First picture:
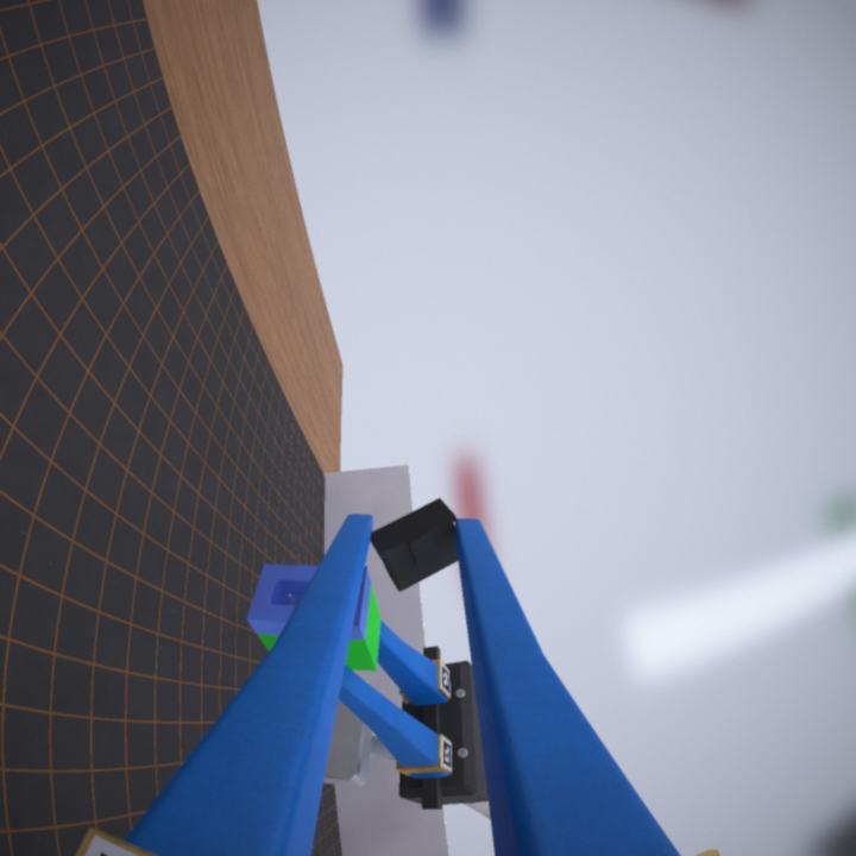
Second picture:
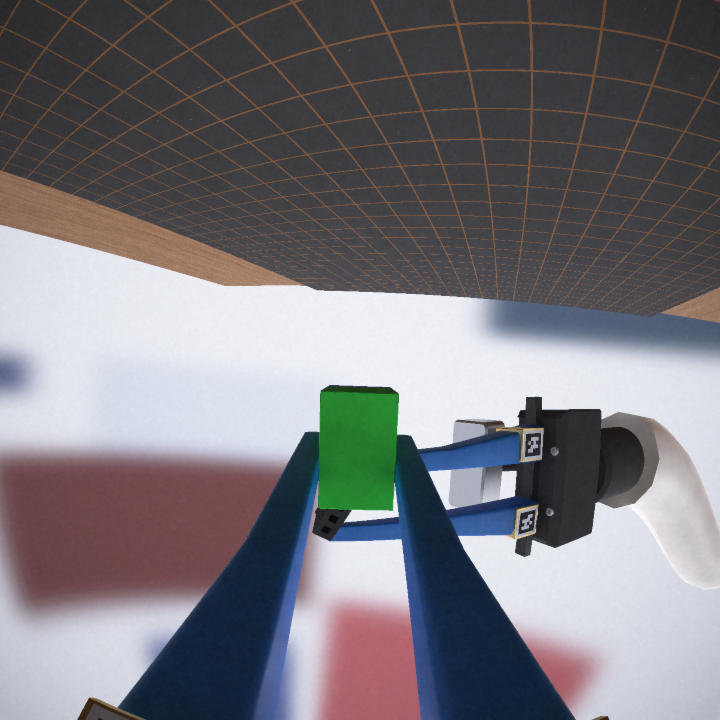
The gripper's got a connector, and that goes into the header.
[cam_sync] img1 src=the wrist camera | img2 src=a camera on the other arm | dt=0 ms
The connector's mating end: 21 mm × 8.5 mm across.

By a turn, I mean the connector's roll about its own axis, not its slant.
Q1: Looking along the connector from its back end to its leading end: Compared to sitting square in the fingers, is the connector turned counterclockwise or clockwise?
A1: Counterclockwise
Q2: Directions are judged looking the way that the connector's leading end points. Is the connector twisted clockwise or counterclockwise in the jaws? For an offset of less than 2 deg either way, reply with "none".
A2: Counterclockwise
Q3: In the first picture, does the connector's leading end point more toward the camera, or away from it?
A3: Away
